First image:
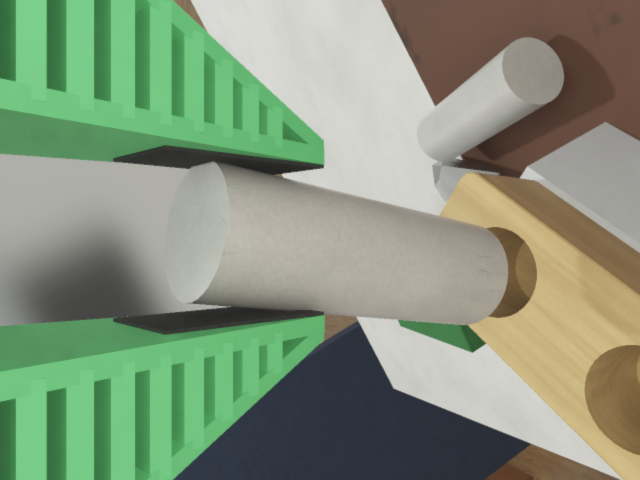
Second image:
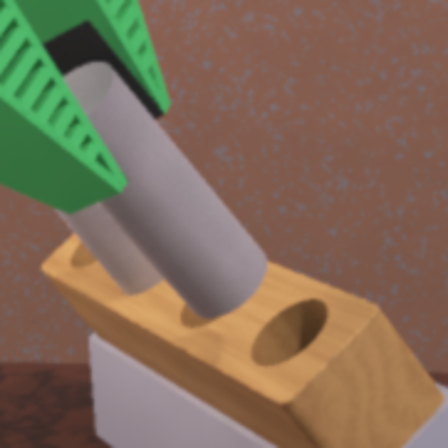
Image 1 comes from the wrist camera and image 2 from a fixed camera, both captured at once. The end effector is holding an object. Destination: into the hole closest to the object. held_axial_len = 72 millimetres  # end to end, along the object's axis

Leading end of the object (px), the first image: (464, 274)
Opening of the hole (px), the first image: (494, 272)
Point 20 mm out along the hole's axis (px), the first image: (450, 275)
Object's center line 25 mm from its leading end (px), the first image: (391, 262)
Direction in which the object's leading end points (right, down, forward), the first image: [0.79, 0.14, 0.59]
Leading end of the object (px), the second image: (228, 281)
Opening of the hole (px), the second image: (289, 332)
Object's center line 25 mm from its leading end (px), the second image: (176, 221)
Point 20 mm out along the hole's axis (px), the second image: (248, 280)
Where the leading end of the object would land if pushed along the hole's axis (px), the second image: (272, 338)
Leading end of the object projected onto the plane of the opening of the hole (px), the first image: (512, 270)
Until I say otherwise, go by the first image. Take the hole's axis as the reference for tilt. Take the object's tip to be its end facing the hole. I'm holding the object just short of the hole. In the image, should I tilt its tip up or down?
Up
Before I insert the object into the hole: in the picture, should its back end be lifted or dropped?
Dropped
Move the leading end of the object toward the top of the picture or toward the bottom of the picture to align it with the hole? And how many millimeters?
Down, 0.1 mm
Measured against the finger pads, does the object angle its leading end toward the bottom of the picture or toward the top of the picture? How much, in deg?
Down, 8.0°
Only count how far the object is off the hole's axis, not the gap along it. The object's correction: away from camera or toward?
Away from the camera.
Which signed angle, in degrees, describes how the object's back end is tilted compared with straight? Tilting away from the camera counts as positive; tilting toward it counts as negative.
+3.6°
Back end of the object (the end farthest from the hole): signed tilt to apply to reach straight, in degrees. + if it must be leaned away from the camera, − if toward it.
-3.6°
